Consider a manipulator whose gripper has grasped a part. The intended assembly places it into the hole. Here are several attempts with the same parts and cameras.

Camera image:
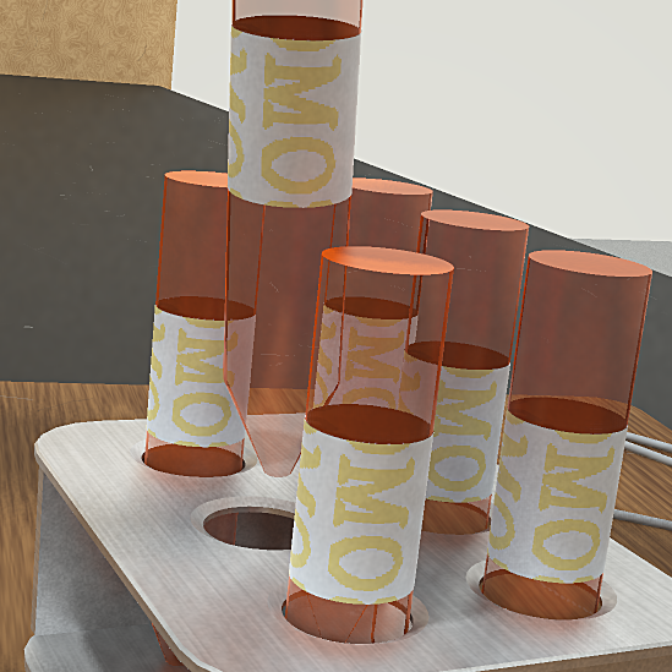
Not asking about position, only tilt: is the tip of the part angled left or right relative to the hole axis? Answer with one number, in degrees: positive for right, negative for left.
+3

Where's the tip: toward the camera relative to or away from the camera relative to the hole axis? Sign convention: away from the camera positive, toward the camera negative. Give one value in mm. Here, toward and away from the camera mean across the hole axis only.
-4.8

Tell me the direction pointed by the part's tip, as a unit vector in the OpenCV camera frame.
[-0.06, 0.91, 0.41]

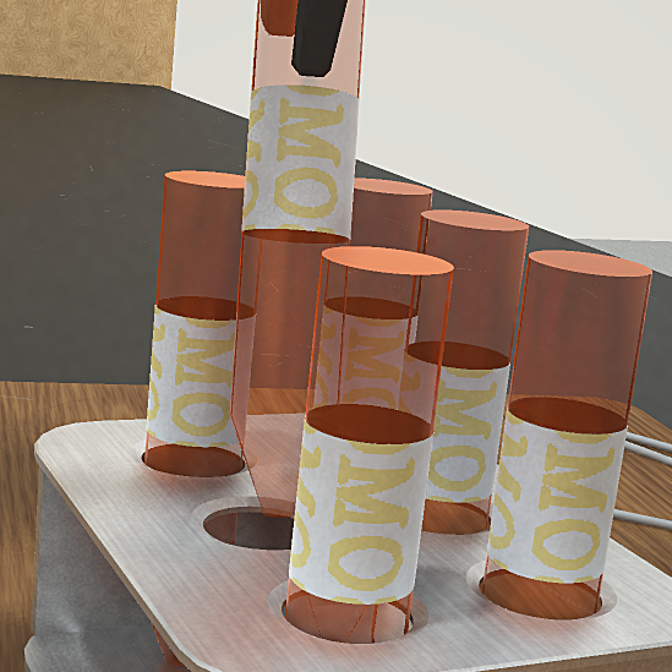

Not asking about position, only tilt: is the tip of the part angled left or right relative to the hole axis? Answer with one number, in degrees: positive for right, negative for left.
+2

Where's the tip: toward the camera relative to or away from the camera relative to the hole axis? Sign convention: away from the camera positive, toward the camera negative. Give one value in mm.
+0.9

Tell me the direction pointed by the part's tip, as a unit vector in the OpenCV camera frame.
[-0.06, 1.00, -0.03]

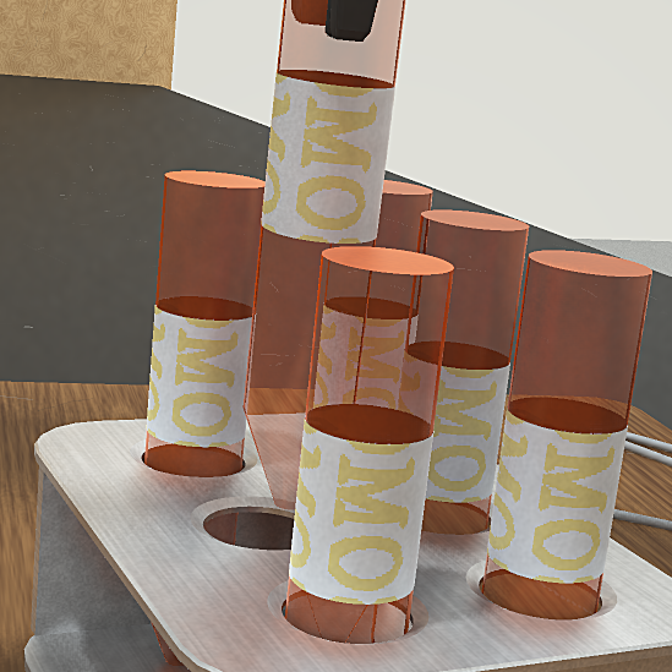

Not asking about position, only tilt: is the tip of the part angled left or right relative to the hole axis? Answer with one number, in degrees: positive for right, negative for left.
-1

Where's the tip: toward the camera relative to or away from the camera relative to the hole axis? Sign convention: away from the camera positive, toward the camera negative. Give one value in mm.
+1.4

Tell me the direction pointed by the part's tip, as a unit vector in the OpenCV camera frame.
[-0.12, 0.95, 0.30]

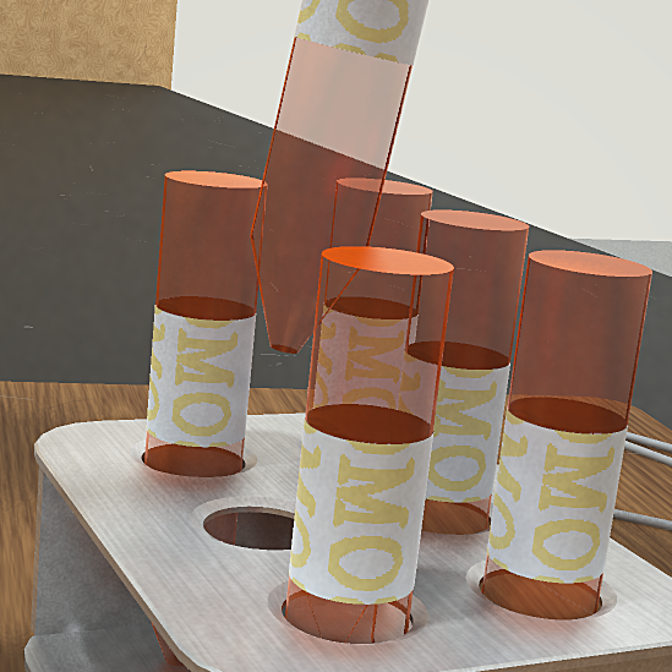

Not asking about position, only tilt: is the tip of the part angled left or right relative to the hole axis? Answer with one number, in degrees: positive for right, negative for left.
-7

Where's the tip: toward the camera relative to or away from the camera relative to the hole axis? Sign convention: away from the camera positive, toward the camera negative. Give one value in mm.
-4.6

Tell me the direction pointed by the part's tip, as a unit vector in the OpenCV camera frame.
[-0.23, 0.95, 0.23]

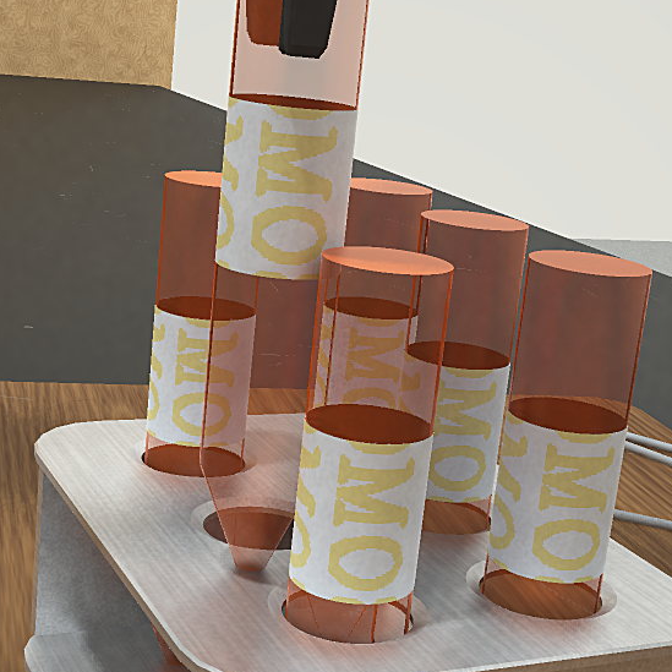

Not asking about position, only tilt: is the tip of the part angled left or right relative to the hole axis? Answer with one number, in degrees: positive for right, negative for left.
0

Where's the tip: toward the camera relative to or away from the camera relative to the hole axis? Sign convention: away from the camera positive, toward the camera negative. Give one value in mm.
-16.1

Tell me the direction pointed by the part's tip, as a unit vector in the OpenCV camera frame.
[-0.11, 0.96, 0.26]

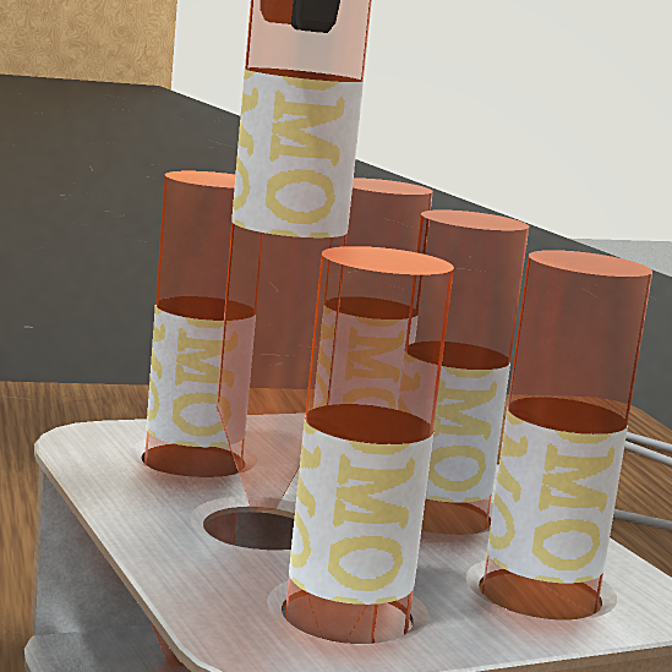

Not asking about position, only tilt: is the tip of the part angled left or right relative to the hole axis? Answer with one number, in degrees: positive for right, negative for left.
0

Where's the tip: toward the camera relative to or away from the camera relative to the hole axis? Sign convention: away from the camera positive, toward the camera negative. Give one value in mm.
0.0

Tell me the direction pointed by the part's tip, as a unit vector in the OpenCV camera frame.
[-0.11, 0.96, 0.26]

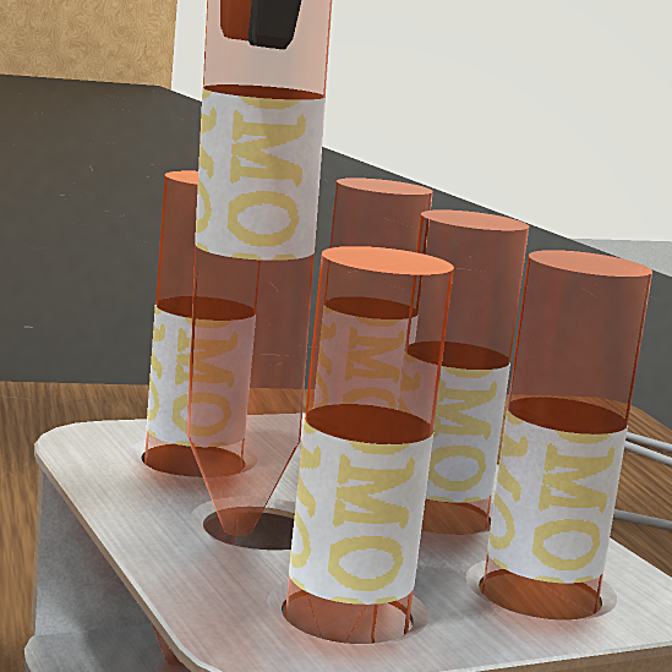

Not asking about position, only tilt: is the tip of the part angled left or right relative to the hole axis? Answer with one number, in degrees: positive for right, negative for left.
+2

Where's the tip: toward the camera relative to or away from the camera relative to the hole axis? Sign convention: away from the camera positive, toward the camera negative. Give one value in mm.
-4.6

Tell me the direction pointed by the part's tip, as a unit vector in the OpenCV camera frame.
[-0.08, 0.96, 0.28]

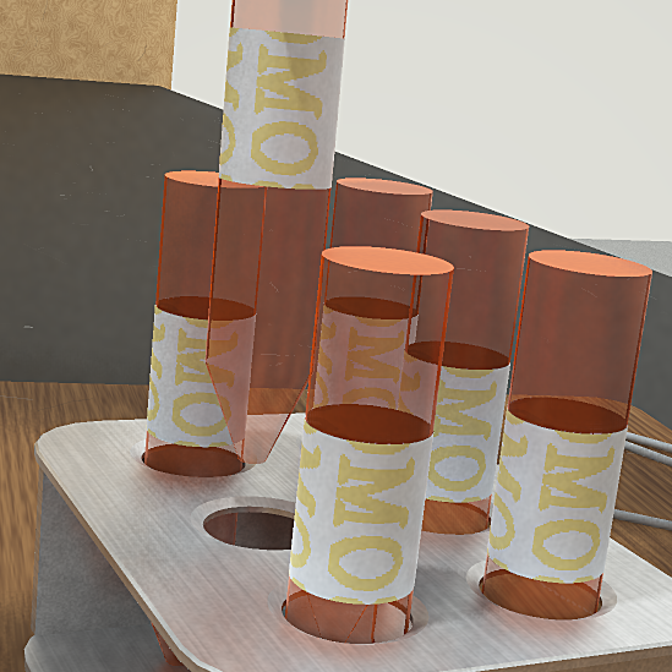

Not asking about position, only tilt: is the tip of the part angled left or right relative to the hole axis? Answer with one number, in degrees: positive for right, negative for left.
0

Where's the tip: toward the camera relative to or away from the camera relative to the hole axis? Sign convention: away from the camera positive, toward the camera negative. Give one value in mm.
+5.3

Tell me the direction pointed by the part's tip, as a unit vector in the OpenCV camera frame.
[-0.10, 0.97, 0.22]
